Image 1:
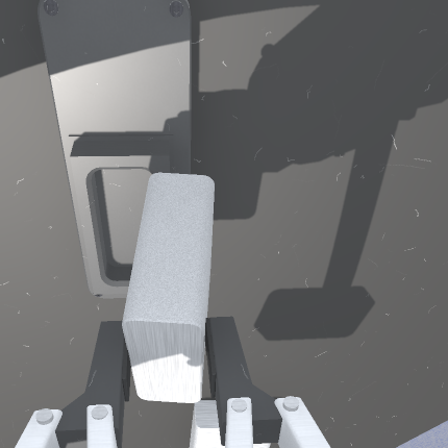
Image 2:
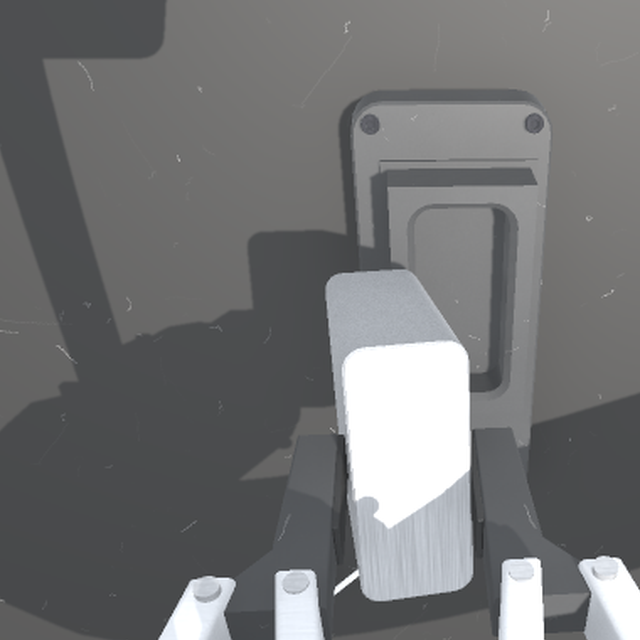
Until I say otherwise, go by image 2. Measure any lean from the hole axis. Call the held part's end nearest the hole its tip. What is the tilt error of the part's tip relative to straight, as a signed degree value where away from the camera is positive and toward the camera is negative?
+12°

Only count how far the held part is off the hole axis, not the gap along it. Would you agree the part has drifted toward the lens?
No

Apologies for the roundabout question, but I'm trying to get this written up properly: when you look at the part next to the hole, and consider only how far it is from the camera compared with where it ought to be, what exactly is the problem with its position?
It's too far from the camera

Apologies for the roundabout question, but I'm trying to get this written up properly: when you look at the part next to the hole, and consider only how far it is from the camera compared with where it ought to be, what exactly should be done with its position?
Move it closer to the camera

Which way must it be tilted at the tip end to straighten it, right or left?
right

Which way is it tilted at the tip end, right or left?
left

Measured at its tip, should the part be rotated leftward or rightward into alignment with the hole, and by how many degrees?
Rightward, 8°

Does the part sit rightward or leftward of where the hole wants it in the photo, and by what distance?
Leftward, 24.7 mm

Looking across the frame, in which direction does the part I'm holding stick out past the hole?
To the left.

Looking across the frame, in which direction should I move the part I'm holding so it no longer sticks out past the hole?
To the right.
